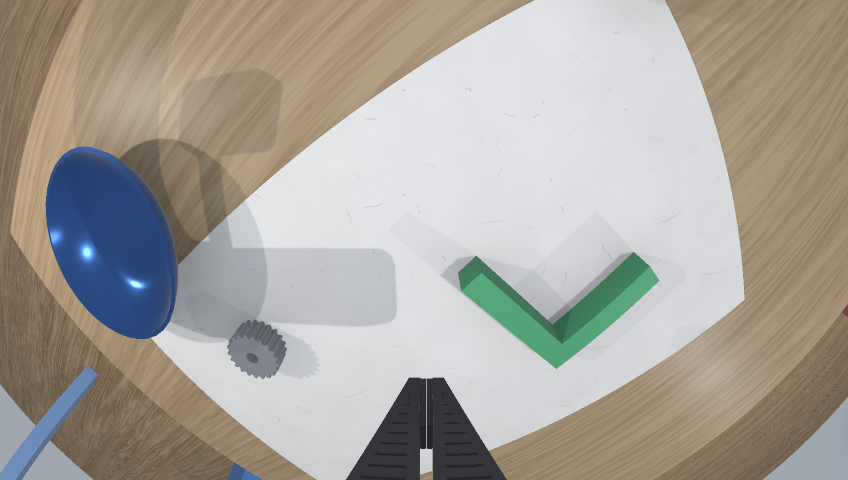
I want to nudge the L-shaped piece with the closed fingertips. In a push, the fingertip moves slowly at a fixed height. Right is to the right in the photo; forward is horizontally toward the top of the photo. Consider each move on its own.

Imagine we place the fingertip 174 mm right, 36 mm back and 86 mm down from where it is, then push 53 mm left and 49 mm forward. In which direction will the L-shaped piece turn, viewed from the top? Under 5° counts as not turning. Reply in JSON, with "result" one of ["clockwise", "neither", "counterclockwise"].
{"result": "counterclockwise"}

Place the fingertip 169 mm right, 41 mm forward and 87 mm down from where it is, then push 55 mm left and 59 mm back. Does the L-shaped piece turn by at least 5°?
Yes

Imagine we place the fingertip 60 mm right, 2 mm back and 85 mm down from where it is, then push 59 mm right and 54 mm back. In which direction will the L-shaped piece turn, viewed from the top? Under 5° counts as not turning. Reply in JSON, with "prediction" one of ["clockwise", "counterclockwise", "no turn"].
{"prediction": "no turn"}

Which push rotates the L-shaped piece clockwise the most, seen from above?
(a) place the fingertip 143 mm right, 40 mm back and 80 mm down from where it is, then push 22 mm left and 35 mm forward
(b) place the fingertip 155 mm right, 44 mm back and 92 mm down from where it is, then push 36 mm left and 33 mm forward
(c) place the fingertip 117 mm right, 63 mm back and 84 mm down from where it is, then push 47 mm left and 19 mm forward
(c)

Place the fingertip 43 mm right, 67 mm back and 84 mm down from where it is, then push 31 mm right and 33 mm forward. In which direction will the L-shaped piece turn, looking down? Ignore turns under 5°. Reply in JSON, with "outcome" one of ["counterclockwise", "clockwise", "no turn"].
{"outcome": "no turn"}

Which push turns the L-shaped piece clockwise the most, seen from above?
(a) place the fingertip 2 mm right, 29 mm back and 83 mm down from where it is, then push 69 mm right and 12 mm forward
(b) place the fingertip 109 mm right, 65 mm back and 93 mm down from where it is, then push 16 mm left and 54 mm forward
(a)

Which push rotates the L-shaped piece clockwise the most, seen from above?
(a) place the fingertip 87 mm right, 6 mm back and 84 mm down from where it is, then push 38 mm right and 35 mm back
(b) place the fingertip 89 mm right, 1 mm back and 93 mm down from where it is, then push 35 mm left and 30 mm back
(a)

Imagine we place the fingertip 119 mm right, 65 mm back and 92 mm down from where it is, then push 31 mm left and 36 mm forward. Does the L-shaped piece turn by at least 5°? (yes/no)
no
